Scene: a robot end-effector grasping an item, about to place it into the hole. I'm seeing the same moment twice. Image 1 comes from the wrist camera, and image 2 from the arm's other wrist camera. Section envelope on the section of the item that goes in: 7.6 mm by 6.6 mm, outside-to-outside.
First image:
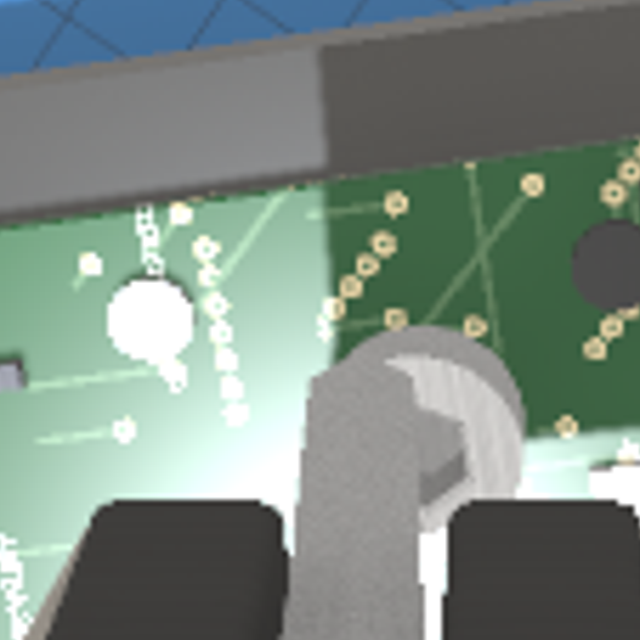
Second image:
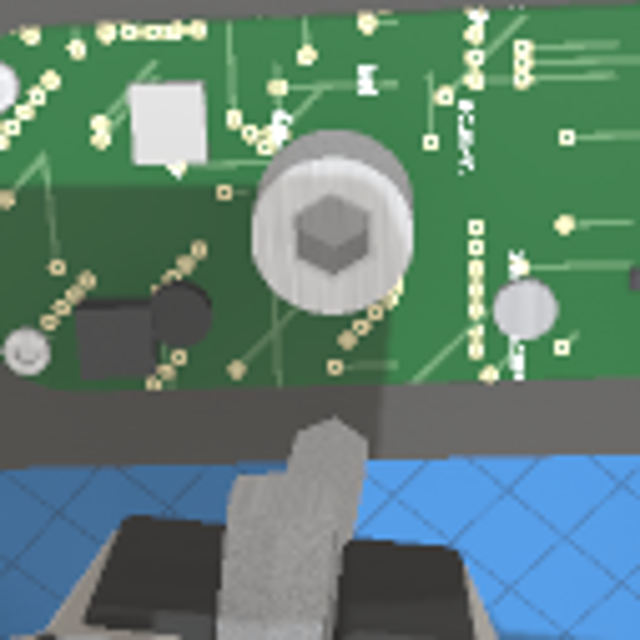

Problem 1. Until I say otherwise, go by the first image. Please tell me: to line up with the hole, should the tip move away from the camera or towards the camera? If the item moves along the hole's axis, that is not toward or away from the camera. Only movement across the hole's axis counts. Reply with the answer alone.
away
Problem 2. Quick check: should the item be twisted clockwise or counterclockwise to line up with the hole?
counterclockwise
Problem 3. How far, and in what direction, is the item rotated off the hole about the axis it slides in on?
8 degrees clockwise
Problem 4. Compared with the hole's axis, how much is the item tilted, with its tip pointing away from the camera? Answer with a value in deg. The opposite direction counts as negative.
-2
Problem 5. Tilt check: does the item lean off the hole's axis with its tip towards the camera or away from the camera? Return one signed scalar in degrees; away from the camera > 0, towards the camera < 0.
-2
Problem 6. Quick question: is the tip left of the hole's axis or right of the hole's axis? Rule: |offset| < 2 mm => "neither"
left
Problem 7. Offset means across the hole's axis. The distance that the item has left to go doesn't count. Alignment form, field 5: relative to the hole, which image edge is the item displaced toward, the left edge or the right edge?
Left edge
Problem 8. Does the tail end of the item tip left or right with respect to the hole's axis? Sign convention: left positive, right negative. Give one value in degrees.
-4
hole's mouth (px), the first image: (415, 459)
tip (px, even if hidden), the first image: (362, 404)
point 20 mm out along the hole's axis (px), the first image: (400, 546)
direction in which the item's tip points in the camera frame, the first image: [-0.06, -0.30, 0.95]
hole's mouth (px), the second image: (332, 237)
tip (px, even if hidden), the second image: (331, 454)
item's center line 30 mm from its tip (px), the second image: (297, 594)
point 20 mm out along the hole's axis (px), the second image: (326, 308)
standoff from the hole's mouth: 26.3 mm
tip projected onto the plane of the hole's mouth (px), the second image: (338, 347)
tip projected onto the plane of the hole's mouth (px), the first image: (389, 311)
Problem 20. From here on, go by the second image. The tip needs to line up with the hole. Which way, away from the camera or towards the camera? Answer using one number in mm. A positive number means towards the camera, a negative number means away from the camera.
11.9
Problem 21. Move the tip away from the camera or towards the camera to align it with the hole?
towards
